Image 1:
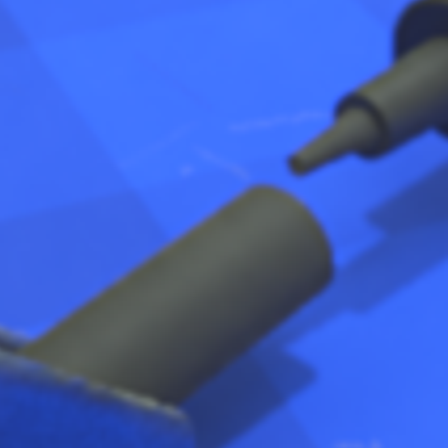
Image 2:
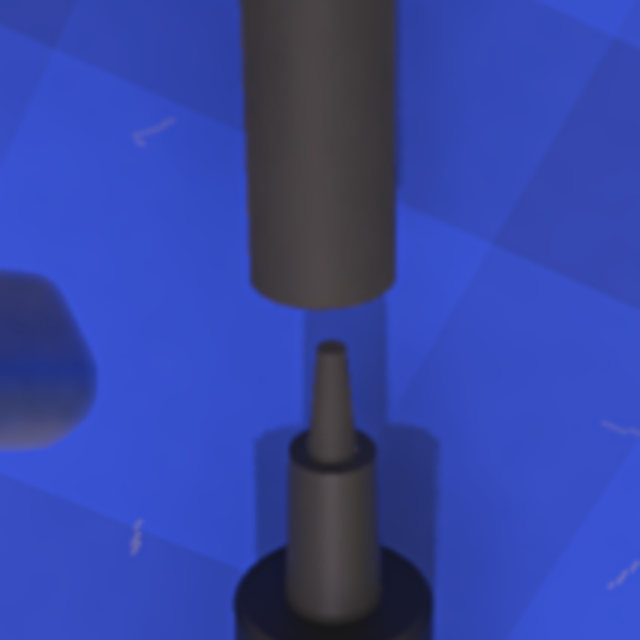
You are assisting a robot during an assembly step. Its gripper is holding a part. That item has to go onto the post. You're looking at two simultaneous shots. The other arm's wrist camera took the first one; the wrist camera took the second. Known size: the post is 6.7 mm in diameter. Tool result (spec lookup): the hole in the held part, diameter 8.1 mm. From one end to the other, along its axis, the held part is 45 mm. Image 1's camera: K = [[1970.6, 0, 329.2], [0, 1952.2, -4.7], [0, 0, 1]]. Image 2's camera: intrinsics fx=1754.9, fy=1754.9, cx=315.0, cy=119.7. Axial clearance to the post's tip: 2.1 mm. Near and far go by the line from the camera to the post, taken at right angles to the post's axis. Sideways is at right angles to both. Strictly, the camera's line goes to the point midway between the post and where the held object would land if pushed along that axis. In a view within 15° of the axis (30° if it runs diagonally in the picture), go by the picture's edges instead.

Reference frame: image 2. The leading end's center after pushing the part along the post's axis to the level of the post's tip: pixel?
(323, 308)
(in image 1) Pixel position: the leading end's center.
(287, 238)
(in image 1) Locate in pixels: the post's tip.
(295, 166)
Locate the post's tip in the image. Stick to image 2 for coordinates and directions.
(331, 347)
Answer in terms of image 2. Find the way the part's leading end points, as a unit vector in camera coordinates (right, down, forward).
[0.02, 0.95, 0.32]
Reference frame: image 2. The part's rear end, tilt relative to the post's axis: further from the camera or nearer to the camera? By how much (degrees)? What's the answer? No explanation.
Further, 4°
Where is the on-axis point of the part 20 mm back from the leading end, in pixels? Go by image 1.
(103, 376)
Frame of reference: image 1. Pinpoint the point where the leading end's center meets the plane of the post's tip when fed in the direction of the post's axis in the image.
(304, 227)
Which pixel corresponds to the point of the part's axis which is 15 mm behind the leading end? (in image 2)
(318, 70)
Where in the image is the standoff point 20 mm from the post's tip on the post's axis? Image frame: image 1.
(107, 278)
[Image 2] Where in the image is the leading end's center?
(323, 281)
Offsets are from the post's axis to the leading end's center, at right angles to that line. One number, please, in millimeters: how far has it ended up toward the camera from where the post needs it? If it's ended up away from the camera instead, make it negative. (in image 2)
-5.3 mm
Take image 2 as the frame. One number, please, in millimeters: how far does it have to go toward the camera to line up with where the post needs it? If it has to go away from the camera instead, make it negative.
+5.3 mm
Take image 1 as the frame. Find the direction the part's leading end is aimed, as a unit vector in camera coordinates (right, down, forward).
[0.63, -0.41, 0.66]
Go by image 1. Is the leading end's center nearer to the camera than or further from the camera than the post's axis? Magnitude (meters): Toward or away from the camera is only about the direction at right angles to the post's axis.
Further, 0.0029 m
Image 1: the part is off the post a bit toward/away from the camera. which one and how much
away, 2.9 mm
